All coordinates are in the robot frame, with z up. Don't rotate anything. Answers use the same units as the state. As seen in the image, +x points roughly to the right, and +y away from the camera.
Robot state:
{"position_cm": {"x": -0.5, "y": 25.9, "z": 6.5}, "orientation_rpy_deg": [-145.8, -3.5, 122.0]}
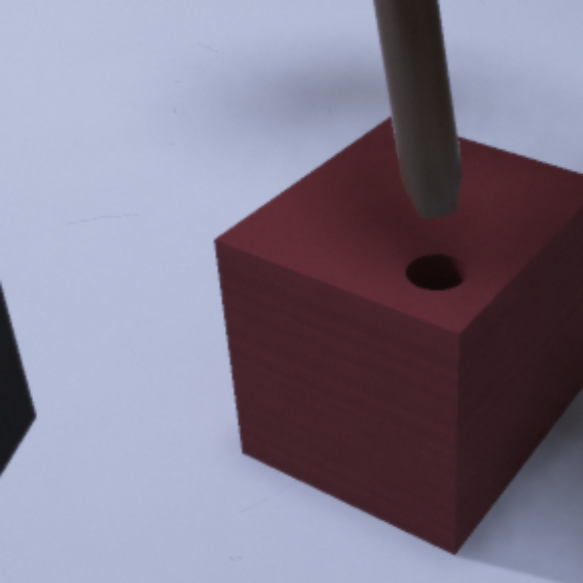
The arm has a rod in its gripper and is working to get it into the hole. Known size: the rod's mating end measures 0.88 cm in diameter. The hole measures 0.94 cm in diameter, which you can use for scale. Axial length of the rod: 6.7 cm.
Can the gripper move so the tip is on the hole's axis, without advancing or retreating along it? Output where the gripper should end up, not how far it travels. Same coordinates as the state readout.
{"x": -0.5, "y": 25.9, "z": 6.5}
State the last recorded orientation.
[-145.8, -3.5, 122.0]
